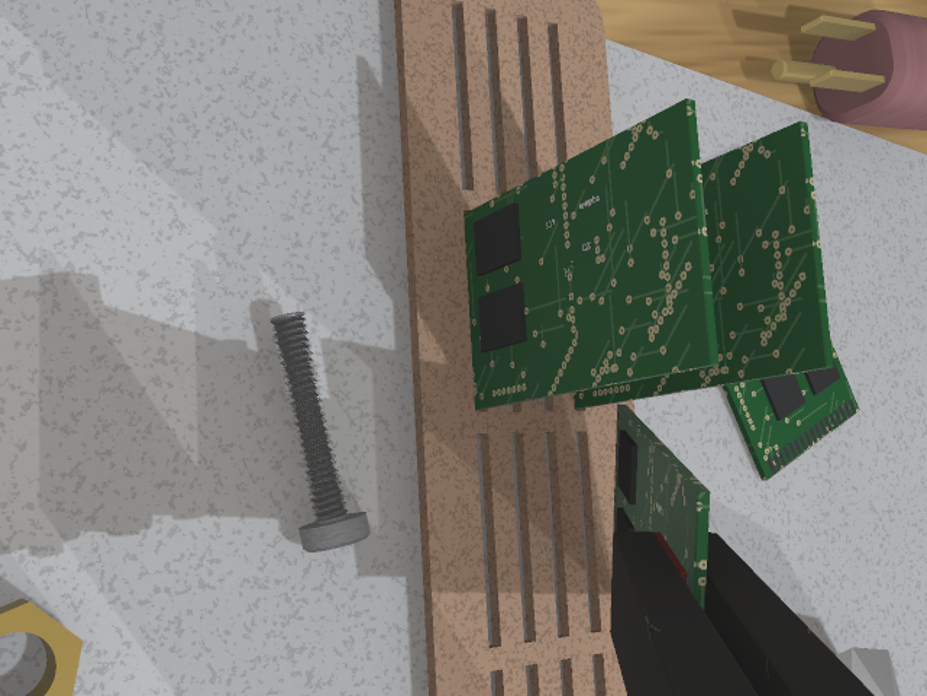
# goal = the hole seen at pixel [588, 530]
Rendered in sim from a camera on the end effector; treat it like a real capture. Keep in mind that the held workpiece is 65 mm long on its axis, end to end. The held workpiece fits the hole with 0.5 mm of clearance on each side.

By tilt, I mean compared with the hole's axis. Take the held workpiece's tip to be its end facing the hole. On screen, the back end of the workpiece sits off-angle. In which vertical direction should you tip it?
Up
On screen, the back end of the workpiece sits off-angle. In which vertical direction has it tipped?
Down
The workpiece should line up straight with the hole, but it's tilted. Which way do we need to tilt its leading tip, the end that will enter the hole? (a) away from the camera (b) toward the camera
b
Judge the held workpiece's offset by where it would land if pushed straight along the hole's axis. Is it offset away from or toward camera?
Away
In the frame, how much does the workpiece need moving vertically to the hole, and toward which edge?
6 mm, toward the bottom edge
